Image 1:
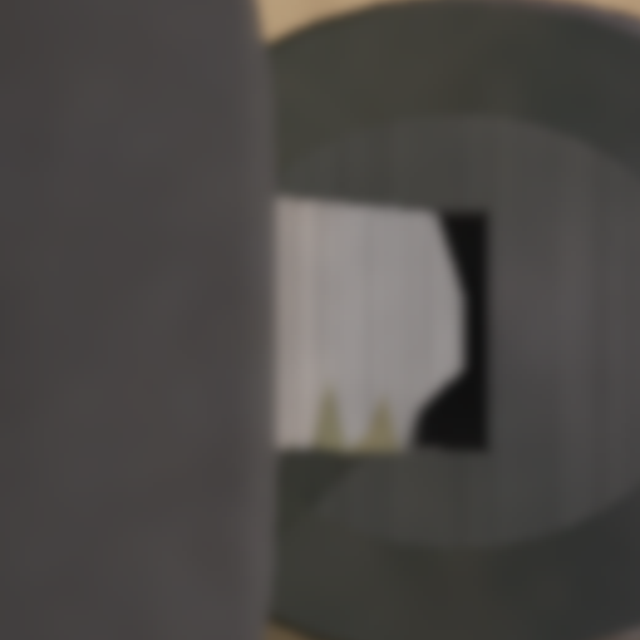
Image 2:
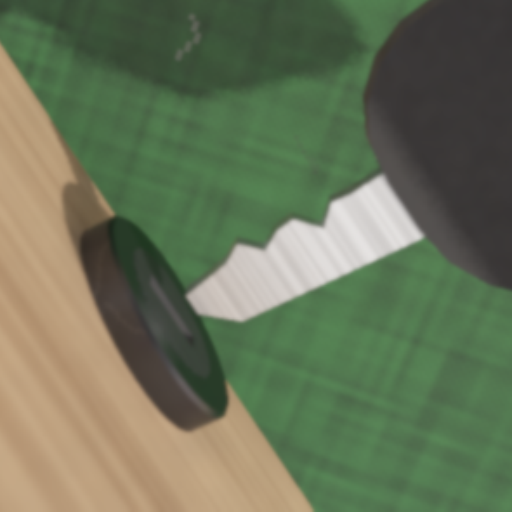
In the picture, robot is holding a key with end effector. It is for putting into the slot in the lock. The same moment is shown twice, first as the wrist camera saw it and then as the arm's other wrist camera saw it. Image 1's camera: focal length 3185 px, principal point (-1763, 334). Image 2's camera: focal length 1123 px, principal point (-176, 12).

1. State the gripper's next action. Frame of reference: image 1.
It's lined up and straight, so slide it straight in.
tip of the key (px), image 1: (423, 332)
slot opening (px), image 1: (444, 331)
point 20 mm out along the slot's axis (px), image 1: (238, 330)
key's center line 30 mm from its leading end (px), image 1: (75, 334)
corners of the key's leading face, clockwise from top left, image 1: (385, 298), (460, 297), (460, 367), (385, 367)
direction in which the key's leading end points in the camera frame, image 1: [0.73, 0.00, 0.69]
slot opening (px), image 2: (171, 311)
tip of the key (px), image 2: (192, 300)
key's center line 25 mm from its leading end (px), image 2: (457, 173)
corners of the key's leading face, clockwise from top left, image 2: (186, 287), (198, 304), (198, 313), (186, 295)
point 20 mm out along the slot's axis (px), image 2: (376, 213)
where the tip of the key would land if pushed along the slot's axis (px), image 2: (171, 310)
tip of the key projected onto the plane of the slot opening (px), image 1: (442, 332)
